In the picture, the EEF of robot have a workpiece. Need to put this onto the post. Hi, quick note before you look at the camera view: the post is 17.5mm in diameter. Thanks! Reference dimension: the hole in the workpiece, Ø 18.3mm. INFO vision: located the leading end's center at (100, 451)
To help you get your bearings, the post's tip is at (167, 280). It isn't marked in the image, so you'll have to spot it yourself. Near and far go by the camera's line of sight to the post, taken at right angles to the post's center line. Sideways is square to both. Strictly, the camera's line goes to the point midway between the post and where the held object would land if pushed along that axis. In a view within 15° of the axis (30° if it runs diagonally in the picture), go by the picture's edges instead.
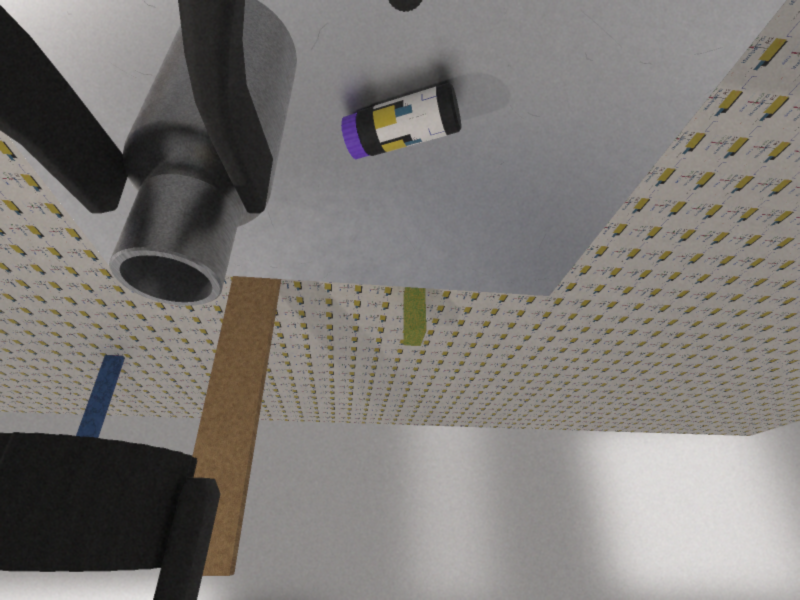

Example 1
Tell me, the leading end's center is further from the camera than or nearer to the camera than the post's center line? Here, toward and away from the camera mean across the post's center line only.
Nearer

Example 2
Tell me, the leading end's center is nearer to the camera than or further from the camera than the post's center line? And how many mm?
Nearer, 1.0 mm

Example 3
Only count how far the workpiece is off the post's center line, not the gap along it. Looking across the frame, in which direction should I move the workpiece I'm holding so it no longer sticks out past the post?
To the right.

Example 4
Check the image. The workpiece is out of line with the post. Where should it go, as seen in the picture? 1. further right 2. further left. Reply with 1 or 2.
1

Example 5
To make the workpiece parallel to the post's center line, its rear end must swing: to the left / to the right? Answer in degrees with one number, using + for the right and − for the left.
0

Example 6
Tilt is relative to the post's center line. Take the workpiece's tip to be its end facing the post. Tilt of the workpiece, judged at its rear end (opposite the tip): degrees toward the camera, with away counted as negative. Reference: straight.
-4°

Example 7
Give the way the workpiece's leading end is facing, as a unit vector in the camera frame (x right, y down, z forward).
[0.04, -0.88, 0.47]

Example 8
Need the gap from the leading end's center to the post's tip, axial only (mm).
28.4 mm

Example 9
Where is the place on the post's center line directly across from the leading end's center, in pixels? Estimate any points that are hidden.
(111, 453)

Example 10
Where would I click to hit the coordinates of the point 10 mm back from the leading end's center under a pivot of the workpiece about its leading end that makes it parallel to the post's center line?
(72, 535)
